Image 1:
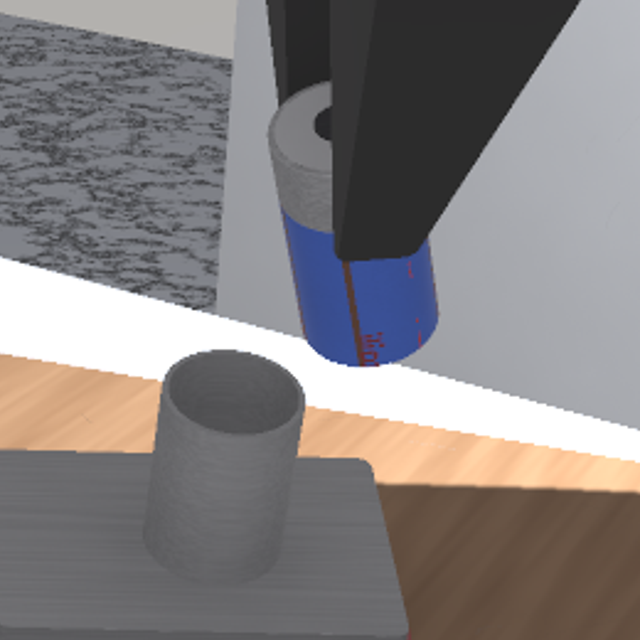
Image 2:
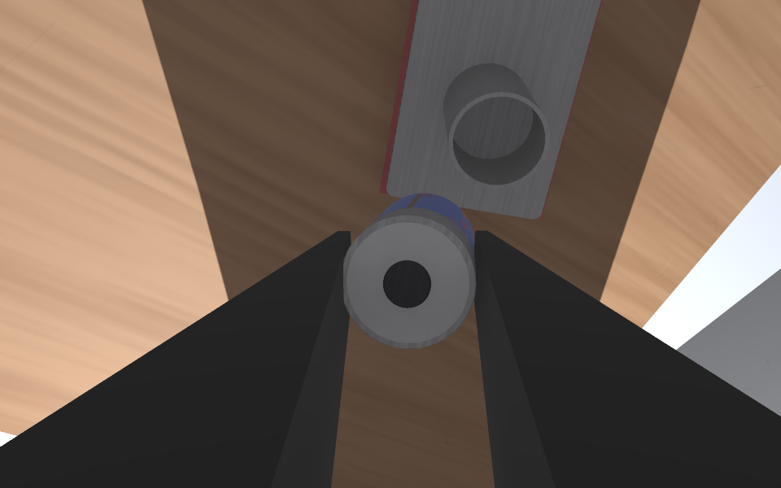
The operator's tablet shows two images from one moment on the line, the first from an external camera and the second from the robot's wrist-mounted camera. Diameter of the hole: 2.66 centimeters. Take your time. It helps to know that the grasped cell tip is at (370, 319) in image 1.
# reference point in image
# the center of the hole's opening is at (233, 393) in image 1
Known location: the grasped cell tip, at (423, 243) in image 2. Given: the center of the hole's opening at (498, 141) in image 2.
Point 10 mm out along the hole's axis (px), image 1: (239, 353)
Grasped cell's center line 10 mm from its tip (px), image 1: (364, 282)
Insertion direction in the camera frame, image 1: [-0.05, 0.79, 0.61]
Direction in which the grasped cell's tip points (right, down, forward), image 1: [0.22, 0.69, 0.69]
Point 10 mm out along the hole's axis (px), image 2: (502, 153)
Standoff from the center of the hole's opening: 33.5 mm
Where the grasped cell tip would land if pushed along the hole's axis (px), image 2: (422, 194)
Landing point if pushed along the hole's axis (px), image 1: (345, 455)

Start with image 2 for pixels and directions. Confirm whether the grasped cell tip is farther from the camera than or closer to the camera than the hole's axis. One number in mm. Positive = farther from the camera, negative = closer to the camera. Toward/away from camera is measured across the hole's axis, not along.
11.9

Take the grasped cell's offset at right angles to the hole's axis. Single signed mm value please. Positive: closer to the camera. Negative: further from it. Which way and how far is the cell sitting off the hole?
-11.9

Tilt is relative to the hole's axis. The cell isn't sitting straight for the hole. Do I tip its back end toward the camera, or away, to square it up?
Away

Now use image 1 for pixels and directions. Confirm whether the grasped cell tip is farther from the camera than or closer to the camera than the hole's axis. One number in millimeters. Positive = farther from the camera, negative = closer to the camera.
-13.9

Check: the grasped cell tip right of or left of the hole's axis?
Right

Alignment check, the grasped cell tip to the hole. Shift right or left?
Left
